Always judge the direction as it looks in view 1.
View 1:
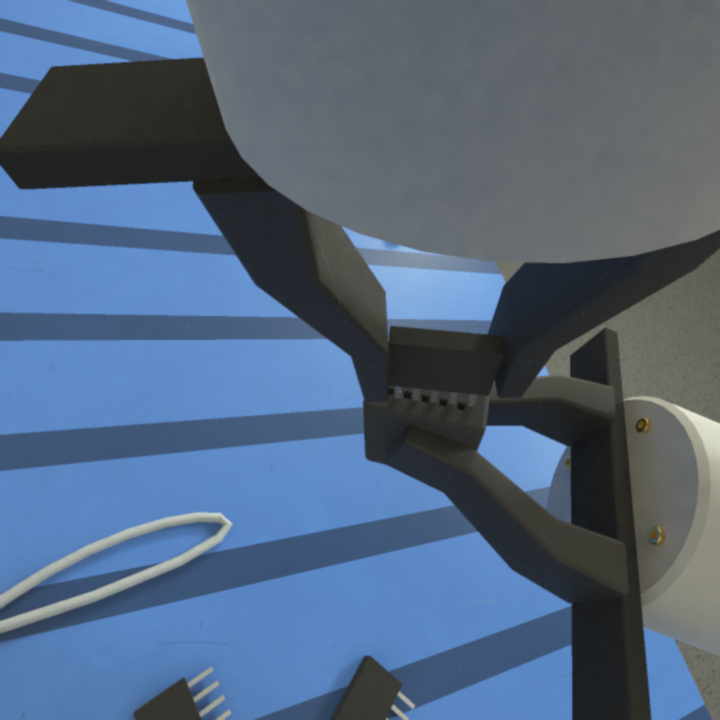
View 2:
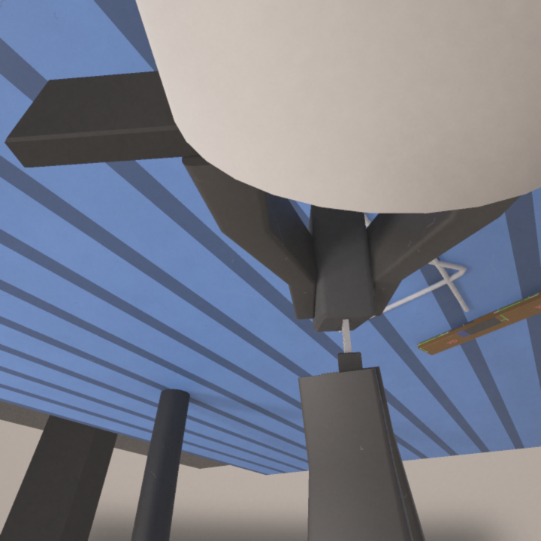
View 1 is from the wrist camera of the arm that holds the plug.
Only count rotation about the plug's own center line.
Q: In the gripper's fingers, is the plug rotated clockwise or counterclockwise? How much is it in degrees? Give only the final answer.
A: Clockwise, 8.4 deg
